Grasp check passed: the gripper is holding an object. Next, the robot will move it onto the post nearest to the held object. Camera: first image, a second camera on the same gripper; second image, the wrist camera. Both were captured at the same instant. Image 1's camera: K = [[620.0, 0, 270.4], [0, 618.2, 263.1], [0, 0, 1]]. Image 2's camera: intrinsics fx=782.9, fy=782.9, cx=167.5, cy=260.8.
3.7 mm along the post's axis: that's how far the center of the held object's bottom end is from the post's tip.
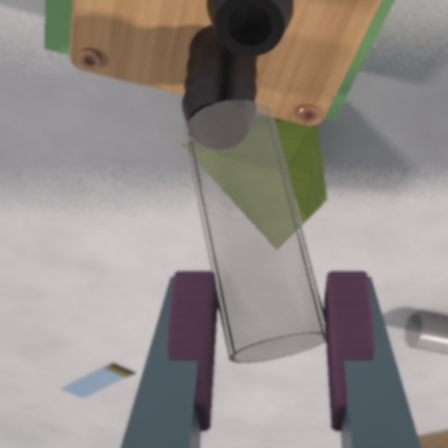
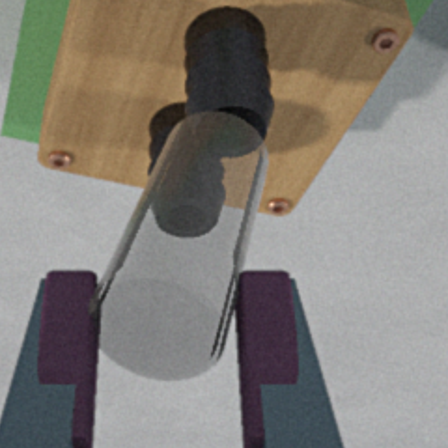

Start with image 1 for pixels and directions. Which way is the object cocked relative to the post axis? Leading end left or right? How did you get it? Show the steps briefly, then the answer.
Leading end at (228, 126)
50 mm back along its center line: (278, 340)
If it were straight, that would be at (217, 316)
The difference has a component of 66.5 px right
At about 5.36 px/mm, that's 66.5 / 5.36 = 12.4 mm
Its back end leans asin(12.4 / 50) = 14° that way, so its leading end points left
=> left
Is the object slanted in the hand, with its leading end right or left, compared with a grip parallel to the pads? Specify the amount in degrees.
left, 13 degrees
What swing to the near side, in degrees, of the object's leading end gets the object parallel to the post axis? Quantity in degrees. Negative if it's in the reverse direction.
-15
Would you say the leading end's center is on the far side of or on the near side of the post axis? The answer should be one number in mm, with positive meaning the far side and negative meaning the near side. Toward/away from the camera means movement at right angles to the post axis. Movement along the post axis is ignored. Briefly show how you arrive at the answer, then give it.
Image 1: leading end at (228, 126), post at (217, 127)
Image 2: leading end at (216, 158), post at (231, 133)
Let g be the gap along the axis, d the offset away from image 1's camera, and s the offset to the right in image 1
s ≈ 2.5 mm
In image 1 it looks -0.4 mm out along the axis: 0.66 g + 0.75 d - 0.01 s = -0.4
In image 2 it looks 4.7 mm out along the axis: 0.7 g - 0.7 d - 0.16 s = 4.7
Solving: g = 3.6 mm, d = -3.7 mm
=> -3.7
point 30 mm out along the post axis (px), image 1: (210, 226)
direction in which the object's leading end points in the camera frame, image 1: [-0.22, -0.92, 0.33]
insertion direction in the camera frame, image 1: [0.00, -0.80, 0.60]
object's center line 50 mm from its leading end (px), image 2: (158, 322)
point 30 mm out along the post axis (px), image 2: (239, 255)
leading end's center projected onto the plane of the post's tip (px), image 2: (215, 145)
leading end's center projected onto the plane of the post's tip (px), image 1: (229, 116)
